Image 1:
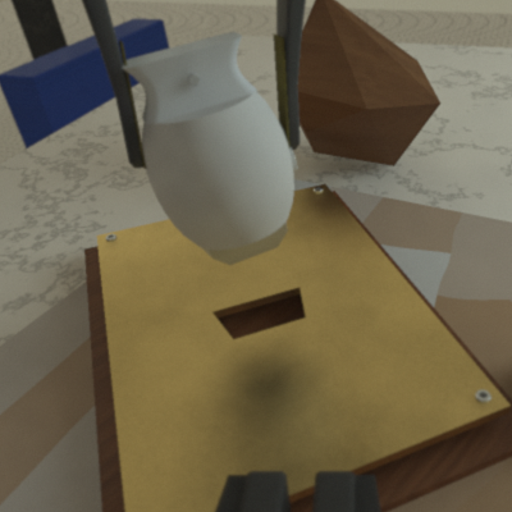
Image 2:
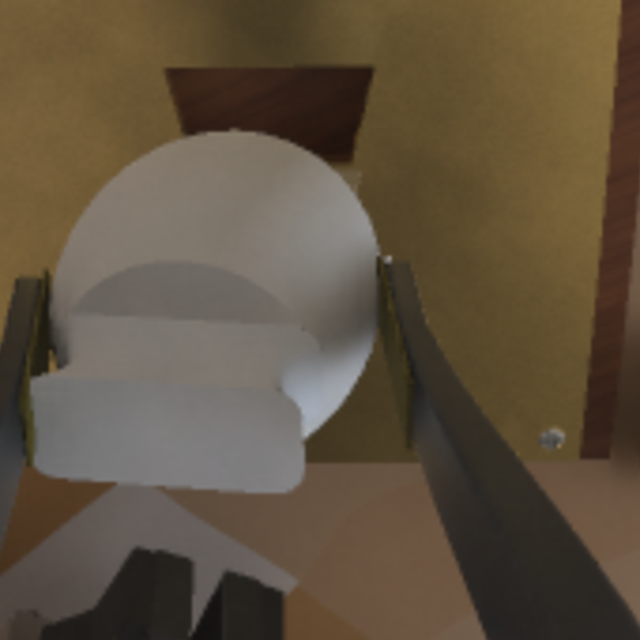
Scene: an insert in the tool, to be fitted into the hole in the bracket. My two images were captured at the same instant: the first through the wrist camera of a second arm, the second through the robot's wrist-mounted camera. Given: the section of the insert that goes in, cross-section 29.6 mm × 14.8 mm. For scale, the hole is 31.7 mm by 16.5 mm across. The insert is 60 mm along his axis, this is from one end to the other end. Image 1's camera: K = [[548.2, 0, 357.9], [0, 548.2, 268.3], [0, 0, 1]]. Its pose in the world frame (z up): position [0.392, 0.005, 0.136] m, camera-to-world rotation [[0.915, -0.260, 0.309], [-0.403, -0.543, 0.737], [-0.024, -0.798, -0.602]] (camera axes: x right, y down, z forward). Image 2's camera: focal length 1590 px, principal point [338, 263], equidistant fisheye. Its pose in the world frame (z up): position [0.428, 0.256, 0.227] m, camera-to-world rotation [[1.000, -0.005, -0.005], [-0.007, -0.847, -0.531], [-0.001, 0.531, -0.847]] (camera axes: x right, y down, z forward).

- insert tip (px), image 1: [250, 249]
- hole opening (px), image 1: [263, 313]
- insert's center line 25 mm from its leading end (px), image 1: [225, 176]
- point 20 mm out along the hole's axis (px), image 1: [255, 266]
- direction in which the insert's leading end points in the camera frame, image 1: [0.18, 0.81, 0.55]
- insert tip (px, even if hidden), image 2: [257, 202]
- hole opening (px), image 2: [270, 116]
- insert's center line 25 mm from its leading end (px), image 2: [223, 284]
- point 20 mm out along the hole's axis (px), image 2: [264, 180]
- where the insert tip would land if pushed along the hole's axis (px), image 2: [265, 114]
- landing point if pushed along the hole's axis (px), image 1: [261, 313]
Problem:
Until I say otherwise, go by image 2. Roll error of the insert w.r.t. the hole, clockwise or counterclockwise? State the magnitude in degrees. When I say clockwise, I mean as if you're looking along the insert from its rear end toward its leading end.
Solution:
0 deg
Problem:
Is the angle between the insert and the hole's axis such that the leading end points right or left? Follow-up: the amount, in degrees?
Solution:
8 deg right
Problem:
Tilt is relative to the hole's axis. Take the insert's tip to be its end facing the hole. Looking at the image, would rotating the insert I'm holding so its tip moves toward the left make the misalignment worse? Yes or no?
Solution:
No
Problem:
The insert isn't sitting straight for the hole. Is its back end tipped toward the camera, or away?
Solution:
Toward
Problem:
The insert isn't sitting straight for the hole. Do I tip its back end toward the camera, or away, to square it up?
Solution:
Away
